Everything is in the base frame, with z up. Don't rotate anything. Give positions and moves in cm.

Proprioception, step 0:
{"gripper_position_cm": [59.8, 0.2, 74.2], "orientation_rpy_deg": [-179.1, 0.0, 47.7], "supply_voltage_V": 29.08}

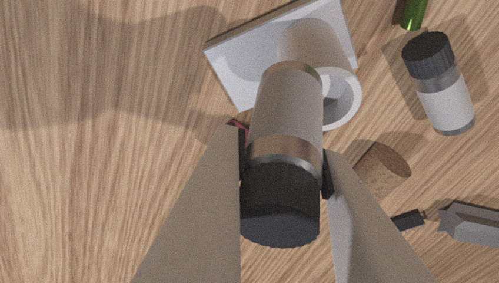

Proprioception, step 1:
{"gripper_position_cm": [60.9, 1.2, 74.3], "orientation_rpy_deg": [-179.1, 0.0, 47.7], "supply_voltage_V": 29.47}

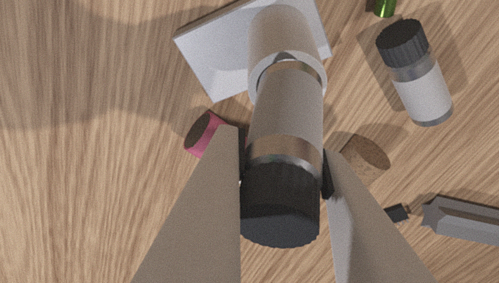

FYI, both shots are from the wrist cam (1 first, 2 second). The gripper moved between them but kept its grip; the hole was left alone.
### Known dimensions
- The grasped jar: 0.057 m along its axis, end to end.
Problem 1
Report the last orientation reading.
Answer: [-179.1, 0.0, 47.7]
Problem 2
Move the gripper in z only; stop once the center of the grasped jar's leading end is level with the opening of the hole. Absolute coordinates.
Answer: [60.9, 1.2, 73.7]
